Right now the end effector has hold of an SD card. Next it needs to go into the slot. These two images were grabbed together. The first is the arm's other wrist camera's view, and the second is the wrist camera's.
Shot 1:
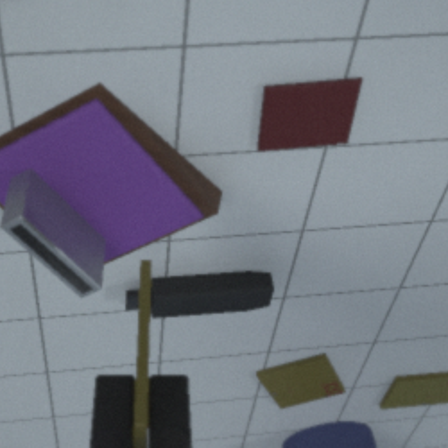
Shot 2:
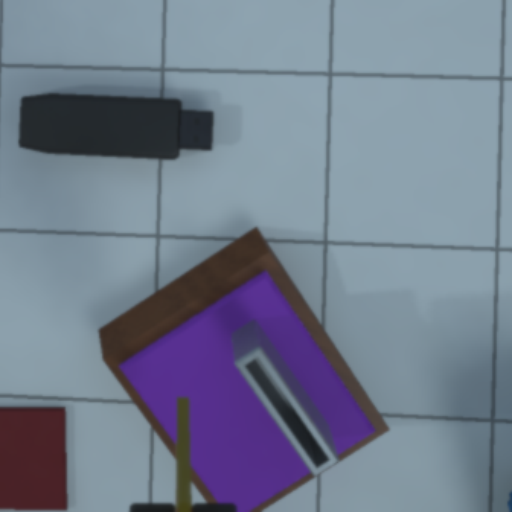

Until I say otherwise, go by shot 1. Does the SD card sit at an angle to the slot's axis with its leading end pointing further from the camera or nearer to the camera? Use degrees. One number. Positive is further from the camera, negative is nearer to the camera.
-0.5
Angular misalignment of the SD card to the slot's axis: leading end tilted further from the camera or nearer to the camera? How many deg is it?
0.5° nearer
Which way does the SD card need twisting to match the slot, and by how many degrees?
Counterclockwise, 34.8°
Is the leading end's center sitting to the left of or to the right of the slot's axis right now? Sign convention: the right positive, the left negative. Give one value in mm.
+19.4
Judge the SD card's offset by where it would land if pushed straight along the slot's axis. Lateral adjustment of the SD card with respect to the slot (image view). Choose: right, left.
Left
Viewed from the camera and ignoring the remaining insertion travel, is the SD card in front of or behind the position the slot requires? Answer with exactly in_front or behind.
in_front
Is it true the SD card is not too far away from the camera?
Yes
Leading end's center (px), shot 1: x=145, y=299
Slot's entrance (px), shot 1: x=52, y=260
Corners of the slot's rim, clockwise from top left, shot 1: x=8, y=229, x=20, y=223, x=93, y=289, x=82, y=294
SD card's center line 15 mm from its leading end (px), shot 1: x=143, y=369
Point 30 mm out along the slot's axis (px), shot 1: x=33, y=394
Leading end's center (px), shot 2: x=182, y=461
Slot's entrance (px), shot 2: x=287, y=413
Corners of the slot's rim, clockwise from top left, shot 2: x=244, y=365, x=258, y=356, x=330, y=459, x=316, y=468
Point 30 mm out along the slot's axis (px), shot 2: x=308, y=505
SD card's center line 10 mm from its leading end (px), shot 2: x=182, y=493
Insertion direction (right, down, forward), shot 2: [-0.04, -0.15, 0.99]
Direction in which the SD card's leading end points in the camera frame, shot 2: [-0.04, -0.14, 0.99]
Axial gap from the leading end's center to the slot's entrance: 11.8 mm
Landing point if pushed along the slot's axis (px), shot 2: x=182, y=428
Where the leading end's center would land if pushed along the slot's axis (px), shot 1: x=146, y=251
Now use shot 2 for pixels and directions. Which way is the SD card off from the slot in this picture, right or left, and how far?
Left, 19.9 mm
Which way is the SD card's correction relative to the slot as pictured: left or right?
Right
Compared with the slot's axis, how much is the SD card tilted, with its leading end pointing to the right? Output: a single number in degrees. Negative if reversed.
-0.5
